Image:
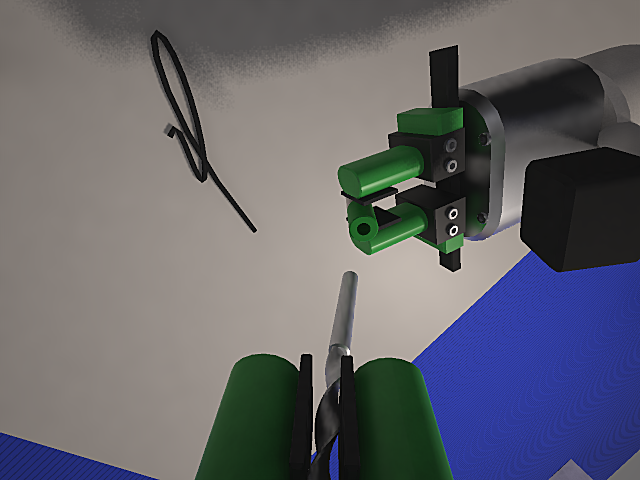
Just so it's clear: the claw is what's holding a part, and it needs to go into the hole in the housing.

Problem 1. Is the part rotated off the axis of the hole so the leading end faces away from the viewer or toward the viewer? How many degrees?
Away, 4°

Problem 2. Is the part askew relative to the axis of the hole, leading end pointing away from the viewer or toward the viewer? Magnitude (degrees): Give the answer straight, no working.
Away, 4°

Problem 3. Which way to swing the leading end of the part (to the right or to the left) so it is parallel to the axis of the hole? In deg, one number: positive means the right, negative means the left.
-7
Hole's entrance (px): (363, 229)
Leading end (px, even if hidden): (350, 276)
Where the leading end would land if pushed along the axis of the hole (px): (346, 229)
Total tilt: 8°
